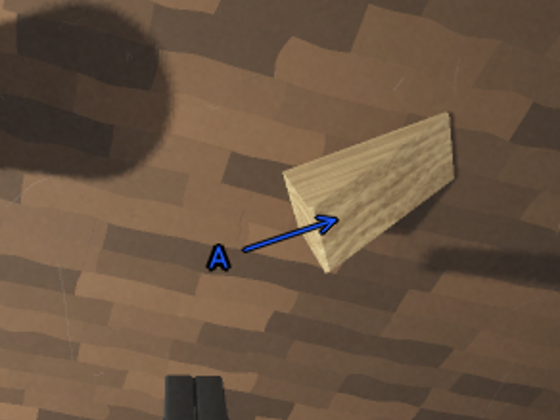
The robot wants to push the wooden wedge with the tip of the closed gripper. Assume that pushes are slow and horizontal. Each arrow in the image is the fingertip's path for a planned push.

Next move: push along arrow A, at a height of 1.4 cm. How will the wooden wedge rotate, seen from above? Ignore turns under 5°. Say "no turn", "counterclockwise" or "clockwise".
counterclockwise
